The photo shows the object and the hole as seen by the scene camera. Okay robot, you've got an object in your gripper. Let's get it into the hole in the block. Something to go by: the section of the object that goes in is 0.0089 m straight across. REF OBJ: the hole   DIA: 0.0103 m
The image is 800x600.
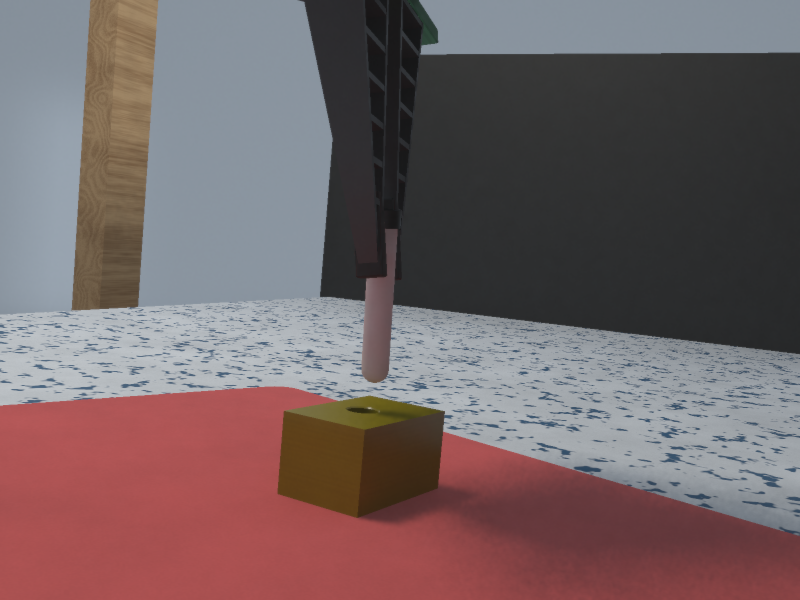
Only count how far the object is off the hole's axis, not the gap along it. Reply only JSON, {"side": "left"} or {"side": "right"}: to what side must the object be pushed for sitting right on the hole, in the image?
{"side": "left"}
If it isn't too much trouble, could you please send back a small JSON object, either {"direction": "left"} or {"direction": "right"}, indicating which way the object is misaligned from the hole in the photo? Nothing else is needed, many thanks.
{"direction": "right"}
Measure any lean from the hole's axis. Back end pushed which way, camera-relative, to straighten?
Away from the camera.
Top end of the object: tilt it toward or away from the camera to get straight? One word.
away
